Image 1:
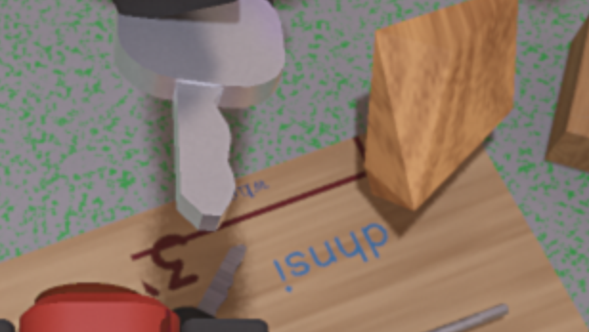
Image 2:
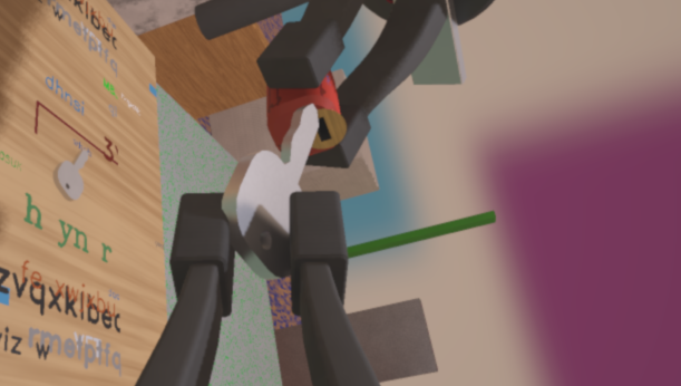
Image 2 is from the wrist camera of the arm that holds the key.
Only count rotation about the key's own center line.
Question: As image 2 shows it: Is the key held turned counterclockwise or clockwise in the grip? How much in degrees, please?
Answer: counterclockwise, 30°

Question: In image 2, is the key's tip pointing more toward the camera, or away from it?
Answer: away
